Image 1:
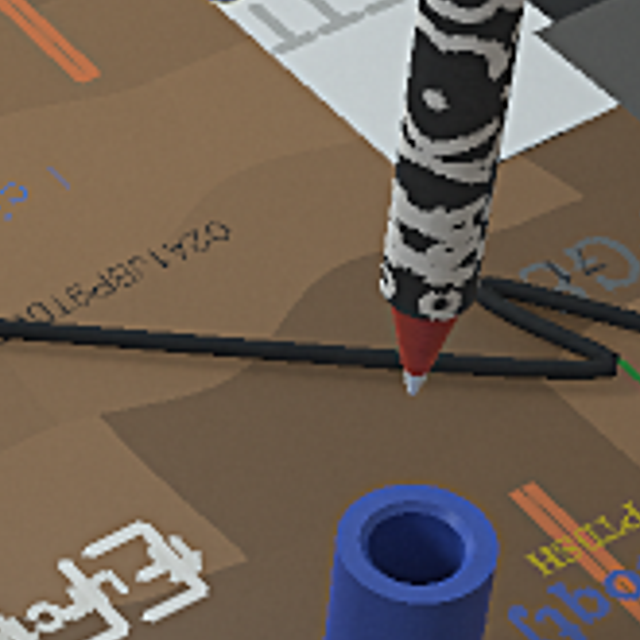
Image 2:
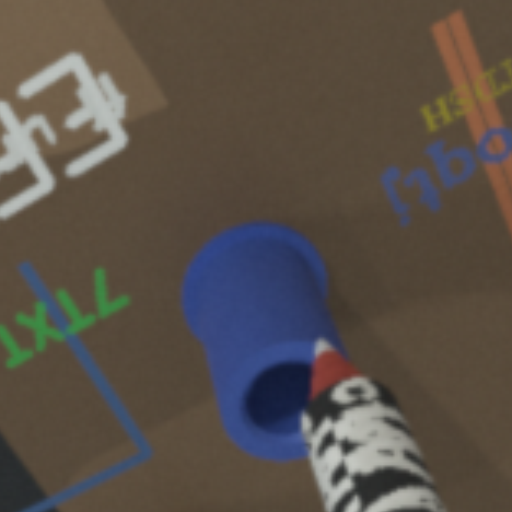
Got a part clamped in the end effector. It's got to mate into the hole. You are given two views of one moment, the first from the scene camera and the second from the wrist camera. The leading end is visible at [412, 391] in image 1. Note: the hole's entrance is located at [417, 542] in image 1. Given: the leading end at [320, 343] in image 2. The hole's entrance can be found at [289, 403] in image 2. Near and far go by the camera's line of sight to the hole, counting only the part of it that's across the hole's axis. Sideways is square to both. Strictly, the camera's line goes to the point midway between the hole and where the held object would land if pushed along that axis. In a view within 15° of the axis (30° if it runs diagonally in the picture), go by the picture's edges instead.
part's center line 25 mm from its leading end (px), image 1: [434, 246]
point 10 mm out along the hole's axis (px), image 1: [425, 488]
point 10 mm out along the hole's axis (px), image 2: [301, 440]
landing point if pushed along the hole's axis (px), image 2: [306, 305]
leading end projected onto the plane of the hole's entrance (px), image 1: [404, 452]
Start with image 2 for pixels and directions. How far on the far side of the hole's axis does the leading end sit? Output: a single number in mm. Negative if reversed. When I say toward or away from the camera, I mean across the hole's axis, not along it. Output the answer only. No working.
-14.1
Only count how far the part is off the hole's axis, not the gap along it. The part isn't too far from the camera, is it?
No, it isn't.
